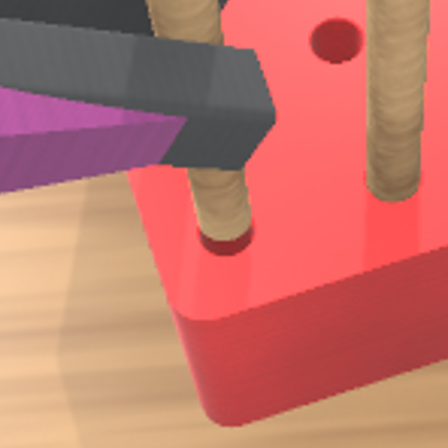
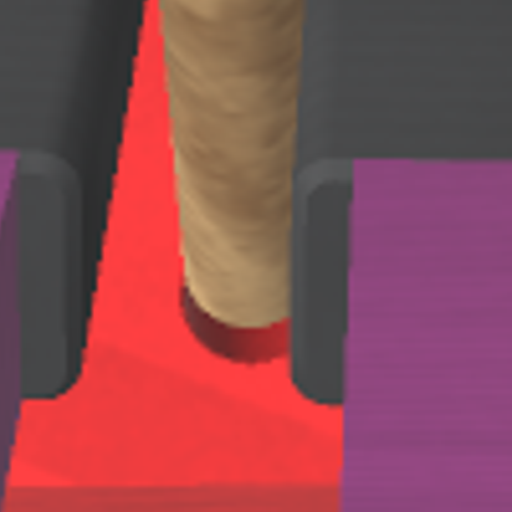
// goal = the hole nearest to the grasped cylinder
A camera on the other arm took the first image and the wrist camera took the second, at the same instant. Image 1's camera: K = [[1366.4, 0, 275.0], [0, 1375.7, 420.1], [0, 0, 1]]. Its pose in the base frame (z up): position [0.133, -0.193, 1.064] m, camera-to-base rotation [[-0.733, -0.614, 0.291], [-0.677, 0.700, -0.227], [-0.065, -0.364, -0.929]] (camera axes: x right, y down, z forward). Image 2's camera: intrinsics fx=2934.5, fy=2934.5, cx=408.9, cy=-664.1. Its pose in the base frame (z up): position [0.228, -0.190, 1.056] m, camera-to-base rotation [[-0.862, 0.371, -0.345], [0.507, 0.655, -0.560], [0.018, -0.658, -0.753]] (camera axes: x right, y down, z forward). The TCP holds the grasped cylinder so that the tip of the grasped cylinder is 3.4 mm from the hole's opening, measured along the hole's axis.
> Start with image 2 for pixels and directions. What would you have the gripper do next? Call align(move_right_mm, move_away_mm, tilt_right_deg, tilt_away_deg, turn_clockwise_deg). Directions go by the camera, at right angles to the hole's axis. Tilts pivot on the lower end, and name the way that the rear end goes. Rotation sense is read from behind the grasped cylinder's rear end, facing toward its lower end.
align(0.0, -0.1, 0, 0, 0)
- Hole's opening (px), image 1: (226, 230)
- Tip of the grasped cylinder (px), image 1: (224, 216)
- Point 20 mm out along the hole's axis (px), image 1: (208, 141)
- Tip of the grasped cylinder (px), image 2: (252, 261)
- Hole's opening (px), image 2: (253, 292)
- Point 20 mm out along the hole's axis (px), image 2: (243, 108)
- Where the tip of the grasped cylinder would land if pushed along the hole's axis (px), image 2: (253, 290)
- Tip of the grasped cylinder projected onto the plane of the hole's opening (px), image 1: (227, 230)
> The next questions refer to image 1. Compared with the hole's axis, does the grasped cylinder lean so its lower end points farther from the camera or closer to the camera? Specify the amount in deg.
0 degrees
